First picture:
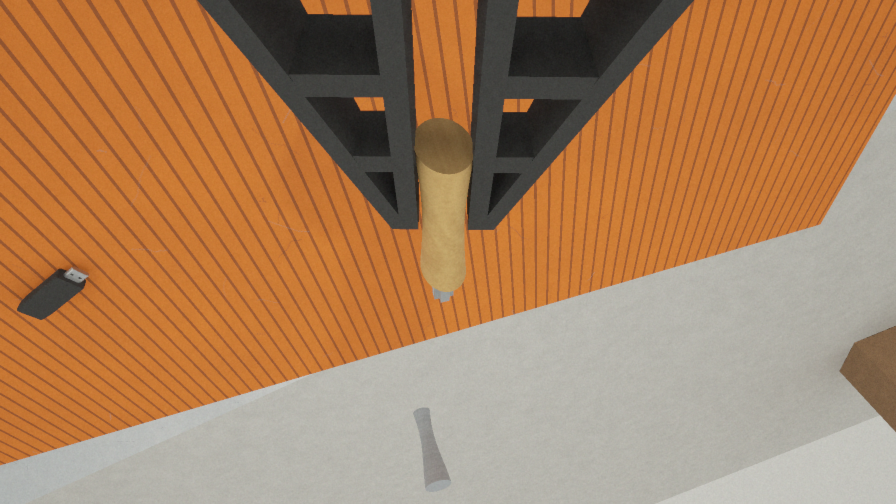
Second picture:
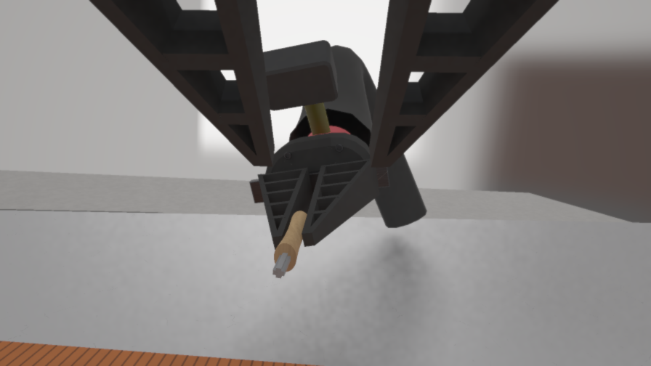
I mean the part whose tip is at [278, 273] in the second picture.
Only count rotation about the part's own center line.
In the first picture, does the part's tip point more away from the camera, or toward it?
away

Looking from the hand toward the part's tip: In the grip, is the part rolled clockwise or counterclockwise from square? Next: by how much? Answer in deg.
counterclockwise, 14°

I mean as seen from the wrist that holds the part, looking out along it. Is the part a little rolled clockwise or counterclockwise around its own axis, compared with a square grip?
counterclockwise
